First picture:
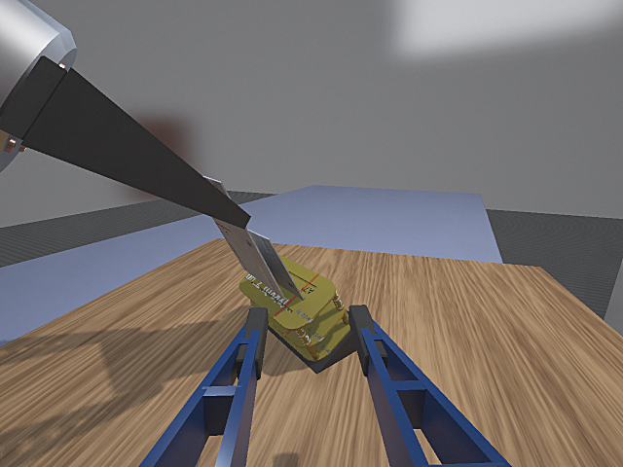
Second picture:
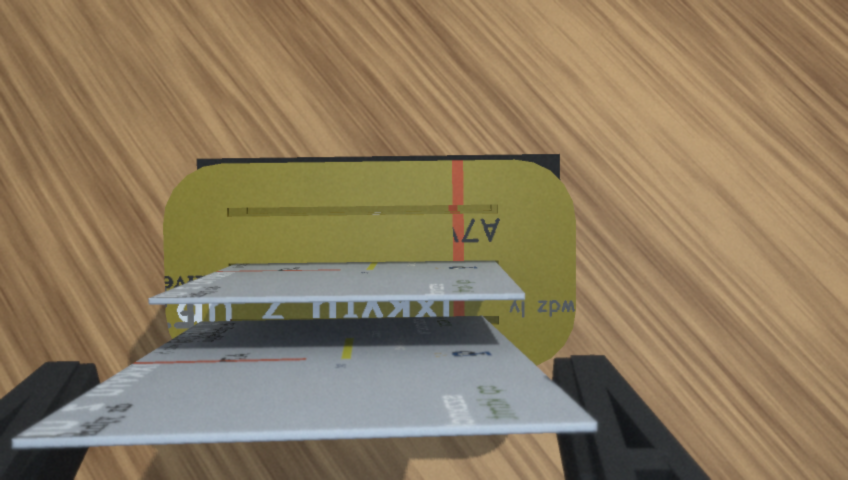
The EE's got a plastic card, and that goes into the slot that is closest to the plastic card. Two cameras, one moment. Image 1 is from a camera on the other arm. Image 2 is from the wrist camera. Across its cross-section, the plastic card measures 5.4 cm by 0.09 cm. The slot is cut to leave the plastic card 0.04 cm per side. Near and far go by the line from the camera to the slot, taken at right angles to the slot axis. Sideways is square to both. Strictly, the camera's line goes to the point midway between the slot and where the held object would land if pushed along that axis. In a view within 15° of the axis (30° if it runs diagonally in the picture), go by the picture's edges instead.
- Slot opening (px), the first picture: (269, 295)
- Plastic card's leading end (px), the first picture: (262, 282)
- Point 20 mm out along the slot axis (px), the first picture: (256, 275)
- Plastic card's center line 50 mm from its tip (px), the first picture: (230, 227)
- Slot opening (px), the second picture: (364, 321)
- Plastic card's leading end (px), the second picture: (342, 320)
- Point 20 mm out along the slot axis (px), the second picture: (356, 338)
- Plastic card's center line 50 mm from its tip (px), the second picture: (329, 366)
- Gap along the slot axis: 9.7 mm
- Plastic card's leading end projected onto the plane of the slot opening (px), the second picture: (347, 313)
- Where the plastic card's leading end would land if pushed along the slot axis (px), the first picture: (268, 292)

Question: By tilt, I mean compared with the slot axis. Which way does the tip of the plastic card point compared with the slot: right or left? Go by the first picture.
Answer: Left

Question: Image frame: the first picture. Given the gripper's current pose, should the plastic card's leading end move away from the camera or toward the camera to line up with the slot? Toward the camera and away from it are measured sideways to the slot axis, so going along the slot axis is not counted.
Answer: Toward

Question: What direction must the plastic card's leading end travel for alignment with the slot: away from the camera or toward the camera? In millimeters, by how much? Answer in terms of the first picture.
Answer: Toward, 3.7 mm

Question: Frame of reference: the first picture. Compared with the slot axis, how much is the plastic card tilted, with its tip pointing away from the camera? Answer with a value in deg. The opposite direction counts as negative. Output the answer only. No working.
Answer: 3

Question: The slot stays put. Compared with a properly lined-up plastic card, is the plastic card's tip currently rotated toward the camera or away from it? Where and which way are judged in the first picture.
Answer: The tip is rotated 3° away from the camera.

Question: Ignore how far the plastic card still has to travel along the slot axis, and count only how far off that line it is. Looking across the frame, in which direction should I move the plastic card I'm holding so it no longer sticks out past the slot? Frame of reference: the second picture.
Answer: To the right.

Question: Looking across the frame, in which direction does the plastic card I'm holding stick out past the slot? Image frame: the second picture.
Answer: To the left.
